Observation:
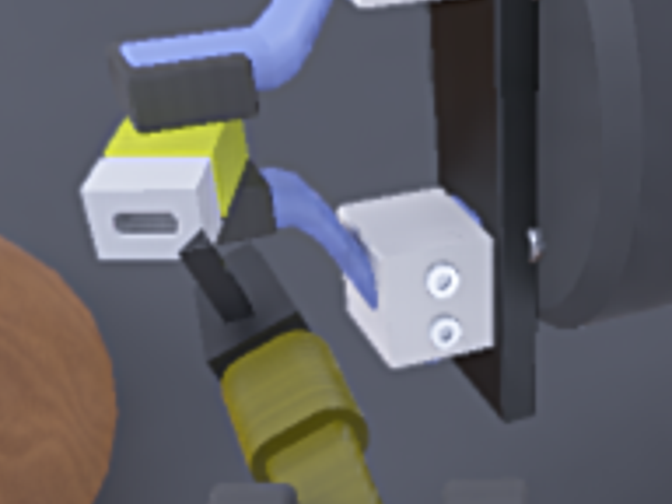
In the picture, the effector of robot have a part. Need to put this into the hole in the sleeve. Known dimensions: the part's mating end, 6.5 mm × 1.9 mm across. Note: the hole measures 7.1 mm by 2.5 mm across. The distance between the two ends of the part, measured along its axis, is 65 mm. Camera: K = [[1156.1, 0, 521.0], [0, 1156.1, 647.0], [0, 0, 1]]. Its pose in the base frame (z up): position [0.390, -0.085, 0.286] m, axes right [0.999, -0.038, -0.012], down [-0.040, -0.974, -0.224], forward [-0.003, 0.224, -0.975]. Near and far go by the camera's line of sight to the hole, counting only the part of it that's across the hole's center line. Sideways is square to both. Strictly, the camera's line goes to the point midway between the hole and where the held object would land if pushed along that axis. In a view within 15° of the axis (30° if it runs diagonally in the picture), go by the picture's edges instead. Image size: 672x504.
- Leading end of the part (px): [229, 261]
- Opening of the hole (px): [146, 224]
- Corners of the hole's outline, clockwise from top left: [111, 214], [175, 213], [180, 235], [117, 236]
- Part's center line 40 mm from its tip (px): [317, 469]
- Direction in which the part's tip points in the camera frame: [-0.36, -0.68, 0.63]
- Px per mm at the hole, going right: 9.7
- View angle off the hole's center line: 28 degrees
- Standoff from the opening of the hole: 2.9 mm
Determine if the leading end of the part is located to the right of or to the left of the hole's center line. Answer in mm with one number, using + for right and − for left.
9.5
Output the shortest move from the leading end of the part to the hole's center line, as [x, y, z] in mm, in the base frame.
[-9.1, 1.8, 2.8]
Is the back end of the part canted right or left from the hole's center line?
Right
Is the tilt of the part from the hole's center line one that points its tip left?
Yes
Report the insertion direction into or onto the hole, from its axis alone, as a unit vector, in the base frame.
[0.00, 0.83, -0.55]
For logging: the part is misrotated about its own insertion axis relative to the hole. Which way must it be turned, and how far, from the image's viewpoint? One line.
clockwise 21 degrees
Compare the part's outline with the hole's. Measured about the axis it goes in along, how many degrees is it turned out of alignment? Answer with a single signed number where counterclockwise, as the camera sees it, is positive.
+21 degrees
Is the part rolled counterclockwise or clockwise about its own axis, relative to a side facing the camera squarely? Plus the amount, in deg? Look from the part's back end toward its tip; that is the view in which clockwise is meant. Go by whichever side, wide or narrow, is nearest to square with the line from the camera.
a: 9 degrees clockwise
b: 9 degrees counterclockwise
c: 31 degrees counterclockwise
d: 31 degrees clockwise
b
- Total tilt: 20 degrees
